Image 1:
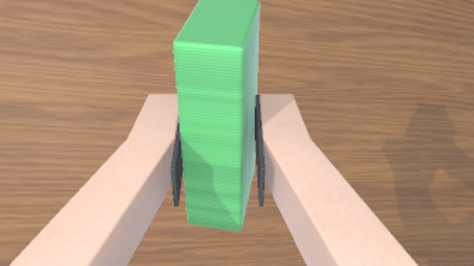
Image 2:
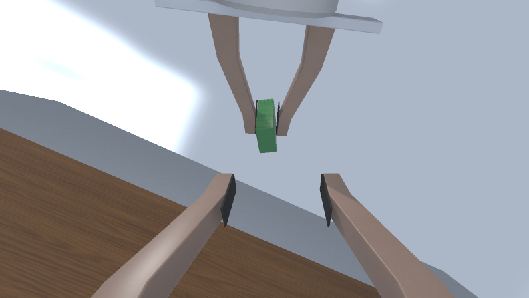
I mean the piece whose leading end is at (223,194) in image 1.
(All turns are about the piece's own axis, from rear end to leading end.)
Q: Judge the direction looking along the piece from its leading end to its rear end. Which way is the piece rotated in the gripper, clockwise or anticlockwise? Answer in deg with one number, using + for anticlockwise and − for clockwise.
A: 10
